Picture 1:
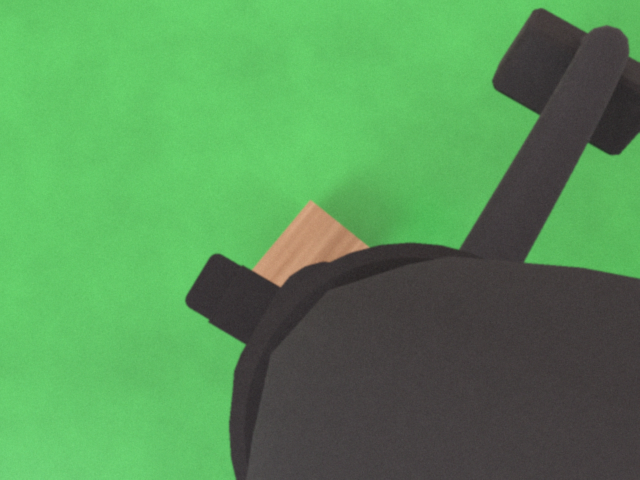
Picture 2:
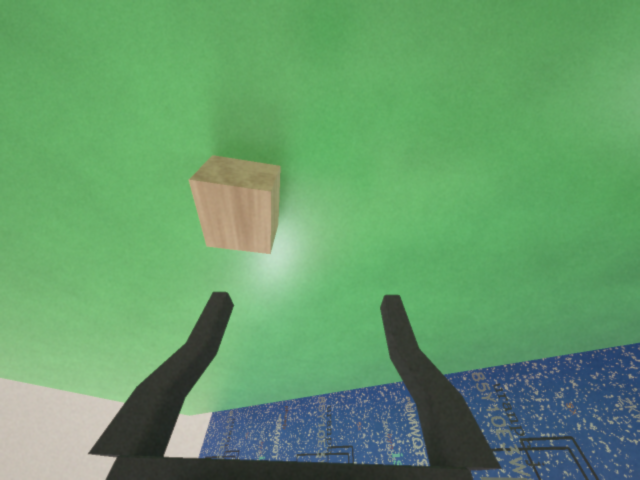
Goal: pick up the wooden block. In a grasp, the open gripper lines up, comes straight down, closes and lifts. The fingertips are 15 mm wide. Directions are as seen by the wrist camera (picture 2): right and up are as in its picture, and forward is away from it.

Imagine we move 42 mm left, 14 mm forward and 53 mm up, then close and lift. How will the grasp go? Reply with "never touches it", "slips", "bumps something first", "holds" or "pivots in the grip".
holds

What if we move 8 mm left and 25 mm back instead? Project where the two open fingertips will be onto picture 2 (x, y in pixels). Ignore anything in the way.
(191, 314) and (380, 318)

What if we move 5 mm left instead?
(222, 299) and (372, 302)
